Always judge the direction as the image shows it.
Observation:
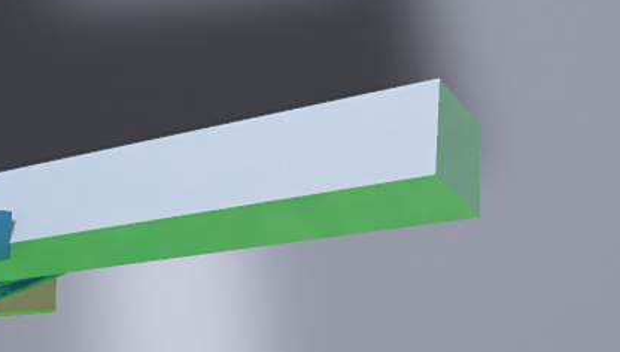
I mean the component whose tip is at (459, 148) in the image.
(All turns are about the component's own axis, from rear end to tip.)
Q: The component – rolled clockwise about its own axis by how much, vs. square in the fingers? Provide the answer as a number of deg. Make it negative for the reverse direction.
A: +19
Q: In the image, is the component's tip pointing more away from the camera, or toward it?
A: toward
